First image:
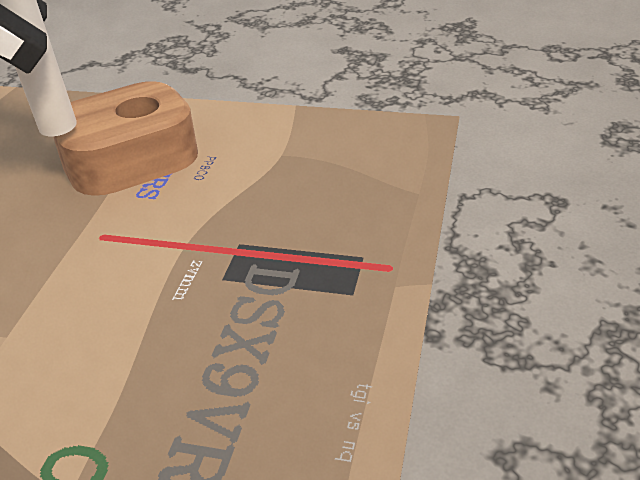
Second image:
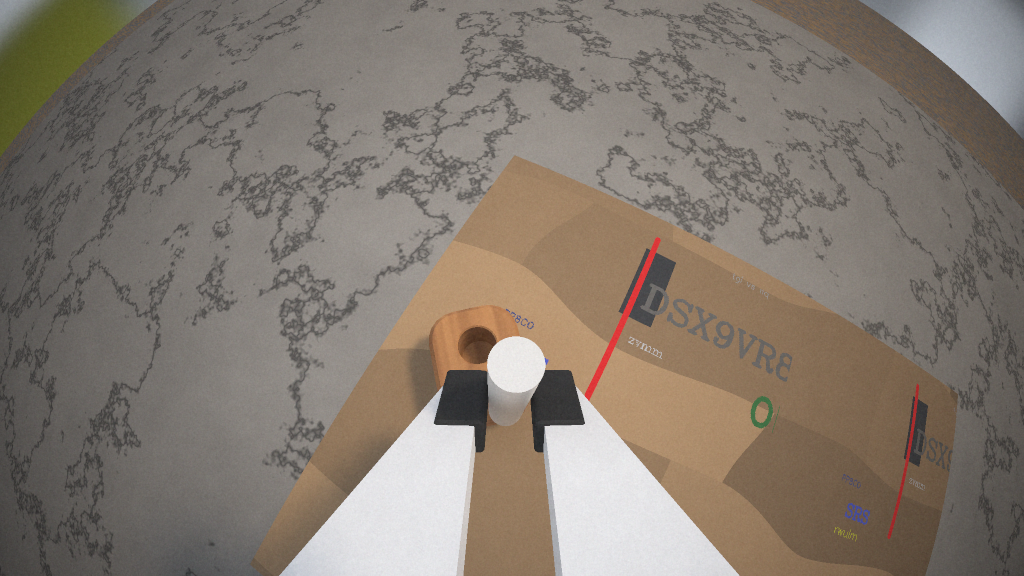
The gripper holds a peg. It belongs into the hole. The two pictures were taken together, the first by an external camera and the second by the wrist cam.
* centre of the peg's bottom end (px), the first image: (57, 125)
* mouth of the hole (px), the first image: (137, 106)
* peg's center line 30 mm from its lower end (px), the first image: (21, 23)
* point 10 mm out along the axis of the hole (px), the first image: (129, 74)
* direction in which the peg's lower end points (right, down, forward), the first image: [0.07, 0.74, 0.67]
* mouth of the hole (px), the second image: (477, 344)
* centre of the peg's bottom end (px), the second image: (505, 409)
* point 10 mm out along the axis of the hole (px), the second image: (474, 334)
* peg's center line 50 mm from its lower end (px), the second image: (513, 374)
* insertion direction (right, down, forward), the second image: [0.00, 0.42, 0.91]
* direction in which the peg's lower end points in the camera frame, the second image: [-0.04, 0.39, 0.92]
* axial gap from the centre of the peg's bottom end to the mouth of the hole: 3.2 mm
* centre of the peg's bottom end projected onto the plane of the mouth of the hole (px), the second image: (505, 411)
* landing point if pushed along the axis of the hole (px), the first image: (61, 135)

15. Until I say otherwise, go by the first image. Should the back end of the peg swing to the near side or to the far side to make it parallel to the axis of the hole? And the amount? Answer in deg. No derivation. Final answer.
far side, 2°

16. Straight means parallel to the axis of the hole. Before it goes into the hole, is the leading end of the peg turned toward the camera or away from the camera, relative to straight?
away

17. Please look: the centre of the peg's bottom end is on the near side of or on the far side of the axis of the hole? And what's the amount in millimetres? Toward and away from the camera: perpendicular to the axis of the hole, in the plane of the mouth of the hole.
near side, 7.7 mm

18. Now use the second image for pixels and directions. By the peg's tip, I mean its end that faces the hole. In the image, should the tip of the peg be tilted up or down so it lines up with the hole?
down

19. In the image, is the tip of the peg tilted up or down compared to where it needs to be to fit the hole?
up

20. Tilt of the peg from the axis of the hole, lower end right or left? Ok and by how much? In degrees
left, 2°

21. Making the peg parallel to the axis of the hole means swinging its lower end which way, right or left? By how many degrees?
right, 2°
